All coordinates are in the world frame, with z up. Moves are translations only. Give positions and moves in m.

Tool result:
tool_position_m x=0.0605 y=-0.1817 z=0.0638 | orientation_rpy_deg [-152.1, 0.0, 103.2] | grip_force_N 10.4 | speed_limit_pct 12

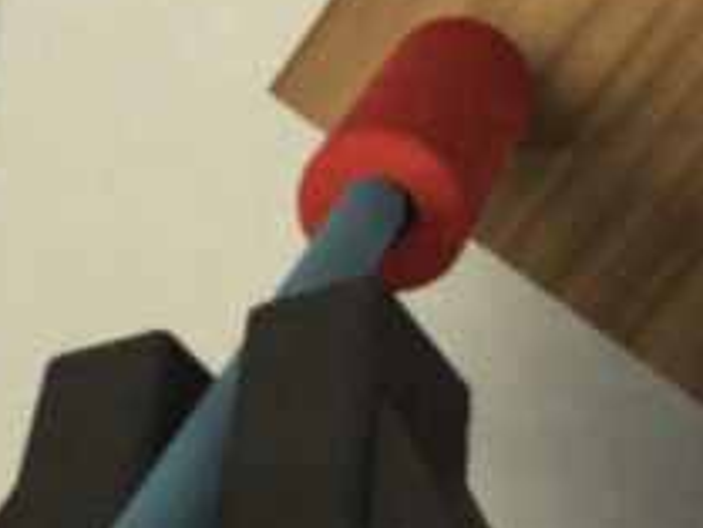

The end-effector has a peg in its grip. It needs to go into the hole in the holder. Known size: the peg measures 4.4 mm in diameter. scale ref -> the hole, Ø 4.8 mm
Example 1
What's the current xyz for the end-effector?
x=0.0605 y=-0.1817 z=0.0638
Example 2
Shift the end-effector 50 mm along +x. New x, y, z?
x=0.1105 y=-0.1817 z=0.0638
